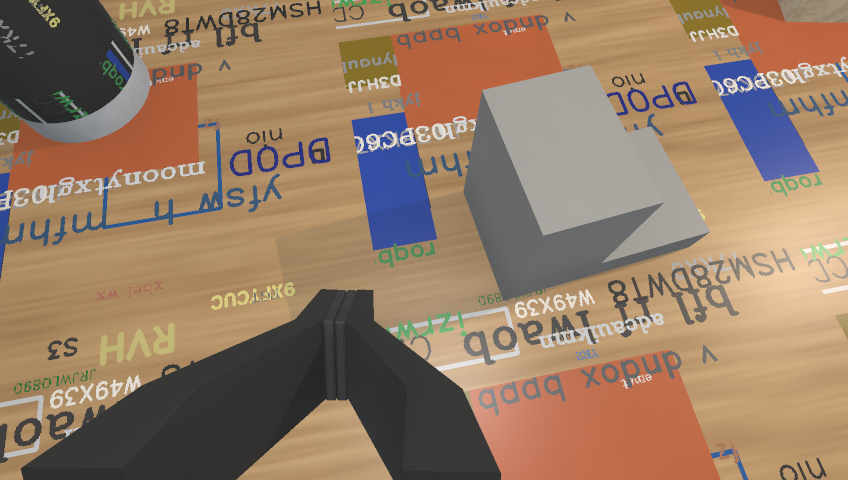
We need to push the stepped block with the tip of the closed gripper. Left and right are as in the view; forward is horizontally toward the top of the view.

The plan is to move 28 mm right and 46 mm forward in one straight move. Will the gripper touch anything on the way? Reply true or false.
false
